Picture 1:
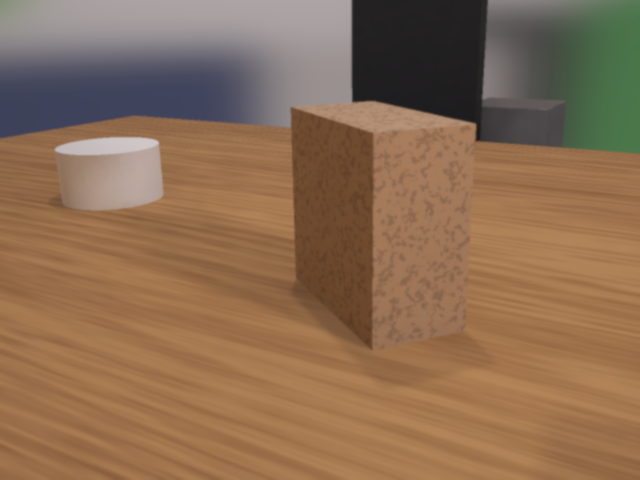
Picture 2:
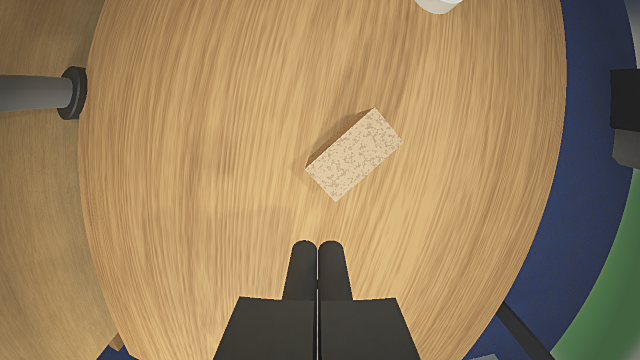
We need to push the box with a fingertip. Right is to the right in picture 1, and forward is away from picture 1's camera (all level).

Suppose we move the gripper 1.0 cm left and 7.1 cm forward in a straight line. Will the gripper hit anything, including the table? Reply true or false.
false
